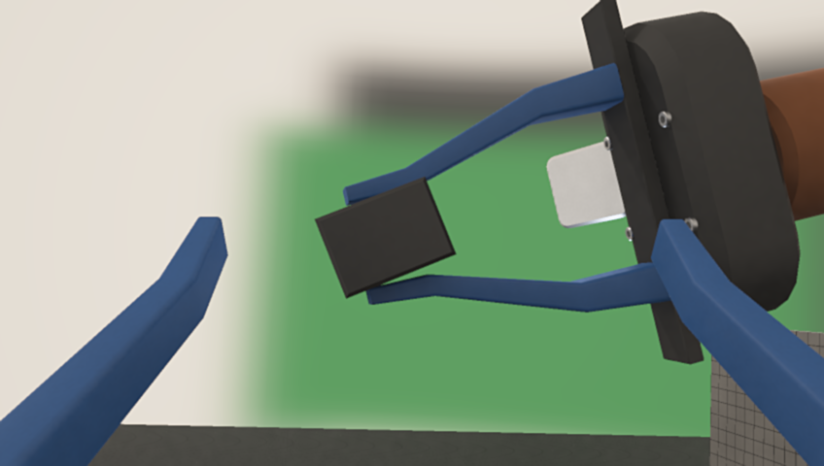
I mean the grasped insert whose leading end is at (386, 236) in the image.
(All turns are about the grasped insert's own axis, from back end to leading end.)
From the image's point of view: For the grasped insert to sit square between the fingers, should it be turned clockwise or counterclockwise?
Clockwise
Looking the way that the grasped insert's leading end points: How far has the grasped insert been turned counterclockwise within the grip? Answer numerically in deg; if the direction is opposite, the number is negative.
-9
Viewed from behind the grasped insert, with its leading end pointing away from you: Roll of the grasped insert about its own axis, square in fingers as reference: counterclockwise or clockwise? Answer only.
Clockwise
